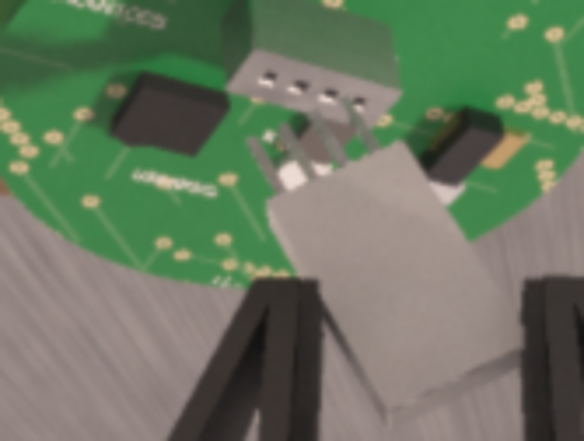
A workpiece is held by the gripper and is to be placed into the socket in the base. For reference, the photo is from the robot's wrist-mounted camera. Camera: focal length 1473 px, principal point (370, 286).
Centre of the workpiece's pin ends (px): (297, 120)
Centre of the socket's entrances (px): (315, 91)
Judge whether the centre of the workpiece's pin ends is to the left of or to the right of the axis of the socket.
Left
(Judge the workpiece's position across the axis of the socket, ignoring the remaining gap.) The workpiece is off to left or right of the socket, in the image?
Left
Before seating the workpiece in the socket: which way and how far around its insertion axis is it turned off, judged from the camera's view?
counterclockwise 31.9°
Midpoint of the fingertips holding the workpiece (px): (421, 304)
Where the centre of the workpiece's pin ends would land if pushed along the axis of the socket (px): (294, 95)
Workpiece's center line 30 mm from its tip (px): (440, 355)
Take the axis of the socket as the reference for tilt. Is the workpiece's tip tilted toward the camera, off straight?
Yes.
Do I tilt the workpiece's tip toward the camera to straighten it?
No.
